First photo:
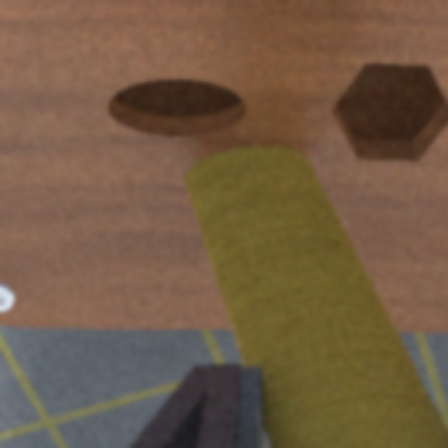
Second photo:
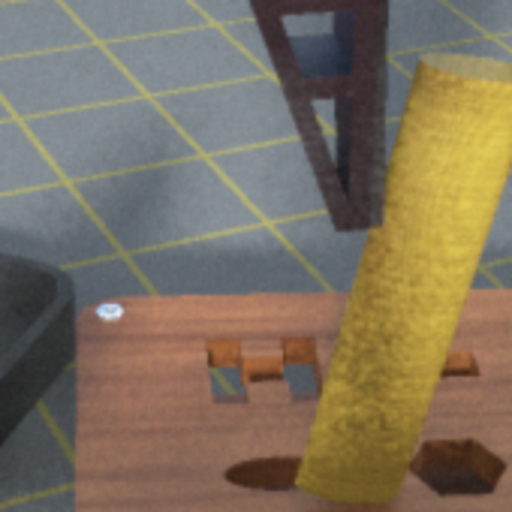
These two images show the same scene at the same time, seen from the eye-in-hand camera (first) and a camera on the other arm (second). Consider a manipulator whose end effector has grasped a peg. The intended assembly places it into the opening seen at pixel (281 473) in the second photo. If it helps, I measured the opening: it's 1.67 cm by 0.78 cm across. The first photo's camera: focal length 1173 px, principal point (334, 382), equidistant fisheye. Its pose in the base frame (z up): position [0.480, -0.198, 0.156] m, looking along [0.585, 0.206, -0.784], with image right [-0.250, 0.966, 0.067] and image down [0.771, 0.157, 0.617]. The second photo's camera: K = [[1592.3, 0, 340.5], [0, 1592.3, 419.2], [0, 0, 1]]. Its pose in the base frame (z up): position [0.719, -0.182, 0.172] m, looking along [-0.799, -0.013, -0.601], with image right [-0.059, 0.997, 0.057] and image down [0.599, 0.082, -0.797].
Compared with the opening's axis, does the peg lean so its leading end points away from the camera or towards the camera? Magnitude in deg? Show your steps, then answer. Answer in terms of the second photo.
If it were straight, the peg would be seen about 51° from end-on
It's seen about 53° from end-on
Its back end leans 53 - 51 = 2° away from the camera, so its leading end points towards the camera
So: Towards, 2°
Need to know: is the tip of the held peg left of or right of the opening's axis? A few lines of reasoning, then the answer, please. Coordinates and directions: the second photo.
Leading end at (348, 487), opening at (281, 473)
Gap along the axis ≈ 2.8 mm
Pushed straight in, it lands at (347, 502)
Its miss has a component of 67.4 px right
Scale that way ≈ 6.95 px/mm
Offset = 67.4 / 6.95 = 9.7 mm
So: Right
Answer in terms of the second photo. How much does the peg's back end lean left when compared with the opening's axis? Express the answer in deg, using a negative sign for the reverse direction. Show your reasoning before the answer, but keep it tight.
Leading end at (348, 487)
50 mm back along its center line: (446, 177)
If it were straight, that would be at (372, 172)
The difference has a component of 74.2 px right
At about 8.12 px/mm, that's 74.2 / 8.12 = 9.1 mm
Its back end leans asin(9.1 / 50) = 10° that way, so its leading end points left
So: -10
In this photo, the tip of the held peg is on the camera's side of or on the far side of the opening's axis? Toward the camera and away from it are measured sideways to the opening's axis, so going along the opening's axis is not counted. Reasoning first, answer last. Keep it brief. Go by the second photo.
The second photo: leading end at (348, 487), opening at (281, 473)
The first photo: leading end at (247, 171), opening at (176, 108)
Let g be the gap along the axis, d the offset away from the second photo's camera, and s the offset to the right in the second photo
s ≈ 9.7 mm
In the second photo it looks -1.6 mm out along the axis: 0.78 g + 0.63 d - 0.02 s = -1.6
In the first photo it looks 6.7 mm out along the axis: 0.42 g - 0.91 d + 0.04 s = 6.7
Solving: g = 2.8 mm, d = -5.7 mm
So: Camera's side
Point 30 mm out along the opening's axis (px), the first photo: (162, 234)
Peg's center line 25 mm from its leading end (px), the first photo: (293, 281)
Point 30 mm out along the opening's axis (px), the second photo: (289, 299)
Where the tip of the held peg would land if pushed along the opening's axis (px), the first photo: (247, 161)
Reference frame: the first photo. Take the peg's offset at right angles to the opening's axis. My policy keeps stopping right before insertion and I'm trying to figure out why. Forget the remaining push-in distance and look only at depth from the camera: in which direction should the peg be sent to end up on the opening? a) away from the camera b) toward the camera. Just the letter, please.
b
